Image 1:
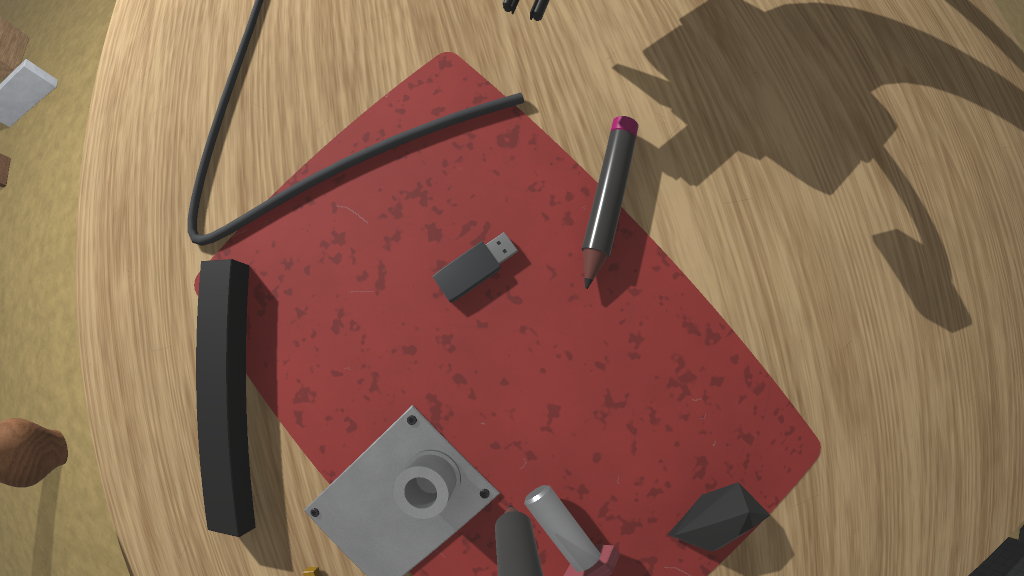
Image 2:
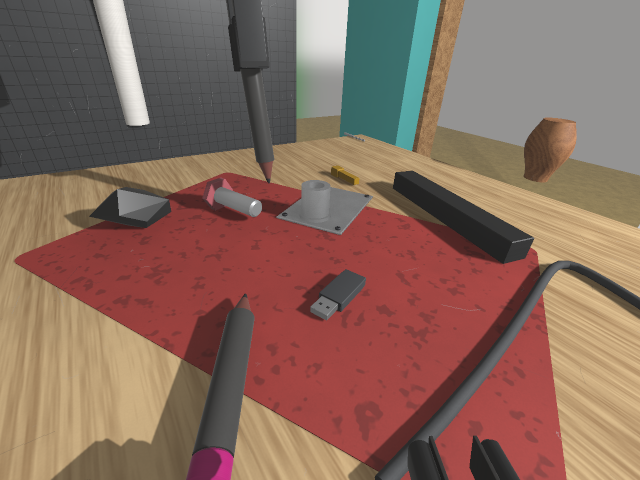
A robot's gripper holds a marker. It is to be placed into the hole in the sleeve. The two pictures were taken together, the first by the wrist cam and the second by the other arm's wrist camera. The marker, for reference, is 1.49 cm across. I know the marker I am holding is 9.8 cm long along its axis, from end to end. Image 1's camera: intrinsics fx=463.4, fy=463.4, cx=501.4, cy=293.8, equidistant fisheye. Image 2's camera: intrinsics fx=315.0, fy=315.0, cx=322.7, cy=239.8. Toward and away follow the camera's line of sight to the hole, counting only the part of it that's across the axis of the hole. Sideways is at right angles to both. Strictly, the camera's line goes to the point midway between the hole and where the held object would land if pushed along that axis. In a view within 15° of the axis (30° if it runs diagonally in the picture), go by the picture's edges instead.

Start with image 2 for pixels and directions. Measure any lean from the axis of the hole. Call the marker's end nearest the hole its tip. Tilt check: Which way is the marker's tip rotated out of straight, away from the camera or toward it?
The tip is rotated 6° toward the camera.
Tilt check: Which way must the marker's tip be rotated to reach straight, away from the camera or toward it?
The tip must be rotated 6° away from the camera.
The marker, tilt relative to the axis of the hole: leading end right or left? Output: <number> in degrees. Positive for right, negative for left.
7
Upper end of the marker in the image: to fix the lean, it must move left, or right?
right
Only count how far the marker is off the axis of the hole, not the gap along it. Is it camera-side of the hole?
Yes.
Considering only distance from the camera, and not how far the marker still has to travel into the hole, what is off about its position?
It is too close to the camera
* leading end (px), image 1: (510, 506)
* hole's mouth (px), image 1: (420, 493)
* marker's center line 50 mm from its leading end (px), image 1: (519, 568)
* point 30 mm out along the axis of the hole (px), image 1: (404, 513)
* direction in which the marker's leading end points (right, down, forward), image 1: [-0.04, 0.00, 1.00]
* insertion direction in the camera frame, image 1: [0.04, 0.14, 0.99]
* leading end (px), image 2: (269, 183)
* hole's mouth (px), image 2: (316, 185)
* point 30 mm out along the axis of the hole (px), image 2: (317, 151)
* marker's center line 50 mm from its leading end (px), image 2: (259, 120)
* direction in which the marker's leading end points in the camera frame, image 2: [0.08, 0.90, 0.43]
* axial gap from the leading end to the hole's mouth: 4 mm
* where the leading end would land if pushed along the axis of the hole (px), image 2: (269, 187)
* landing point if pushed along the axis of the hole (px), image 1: (510, 503)
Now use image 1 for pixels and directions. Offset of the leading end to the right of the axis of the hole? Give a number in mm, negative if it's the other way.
40
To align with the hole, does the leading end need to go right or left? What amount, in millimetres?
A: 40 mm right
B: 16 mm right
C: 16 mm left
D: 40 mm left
D
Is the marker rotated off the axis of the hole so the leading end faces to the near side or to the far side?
near side
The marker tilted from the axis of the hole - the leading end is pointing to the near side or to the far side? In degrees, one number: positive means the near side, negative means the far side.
6
